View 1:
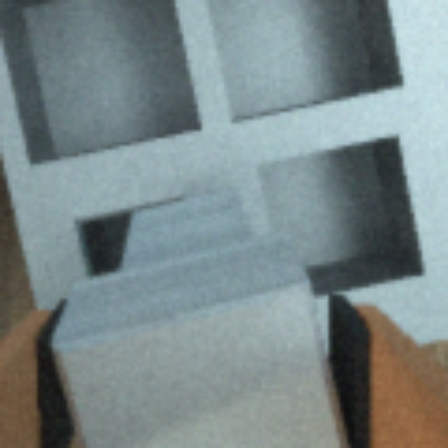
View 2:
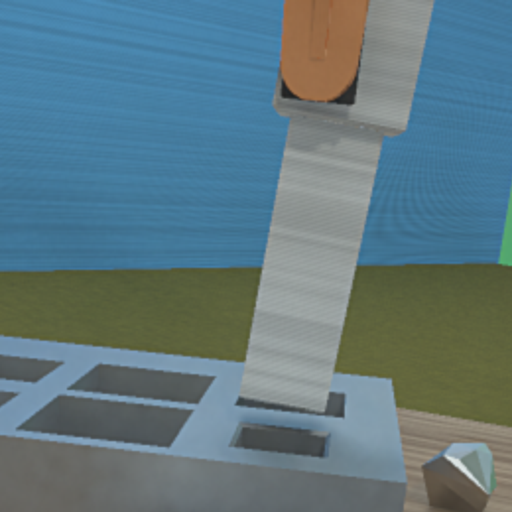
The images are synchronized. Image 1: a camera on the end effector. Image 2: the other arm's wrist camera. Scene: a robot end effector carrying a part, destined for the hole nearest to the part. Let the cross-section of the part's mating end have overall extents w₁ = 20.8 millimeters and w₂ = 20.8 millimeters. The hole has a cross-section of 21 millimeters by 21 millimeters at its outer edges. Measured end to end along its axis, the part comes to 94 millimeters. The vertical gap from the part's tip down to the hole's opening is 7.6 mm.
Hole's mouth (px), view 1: [141, 262]
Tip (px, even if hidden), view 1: [197, 249]
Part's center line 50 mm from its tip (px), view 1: [203, 322]
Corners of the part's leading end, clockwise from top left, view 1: [137, 214], [234, 190], [257, 283], [162, 307]
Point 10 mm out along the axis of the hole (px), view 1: [138, 270]
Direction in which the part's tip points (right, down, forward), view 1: [-0.04, -0.18, 0.98]
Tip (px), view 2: [283, 396]
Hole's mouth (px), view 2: [281, 439]
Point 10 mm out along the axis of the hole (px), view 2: [285, 398]
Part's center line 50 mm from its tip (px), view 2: [323, 191]
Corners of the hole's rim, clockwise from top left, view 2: [243, 423], [326, 432], [323, 456], [233, 445]
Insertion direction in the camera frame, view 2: [-0.09, 0.95, 0.31]
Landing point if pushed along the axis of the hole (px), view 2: [280, 425]
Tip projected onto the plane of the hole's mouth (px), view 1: [198, 244]
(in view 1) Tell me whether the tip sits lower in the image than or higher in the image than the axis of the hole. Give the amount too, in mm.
Higher, 3.8 mm
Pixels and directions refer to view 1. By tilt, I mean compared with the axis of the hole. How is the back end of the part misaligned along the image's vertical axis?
Tilted down
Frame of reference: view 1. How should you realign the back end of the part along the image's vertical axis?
Tilt it up
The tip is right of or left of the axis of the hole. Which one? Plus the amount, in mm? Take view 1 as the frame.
Right, 11.6 mm
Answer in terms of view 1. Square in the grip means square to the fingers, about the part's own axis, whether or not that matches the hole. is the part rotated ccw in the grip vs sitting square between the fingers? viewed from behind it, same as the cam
yes
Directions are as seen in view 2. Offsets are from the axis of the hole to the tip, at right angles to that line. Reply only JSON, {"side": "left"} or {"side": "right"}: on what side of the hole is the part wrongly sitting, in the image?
{"side": "left"}
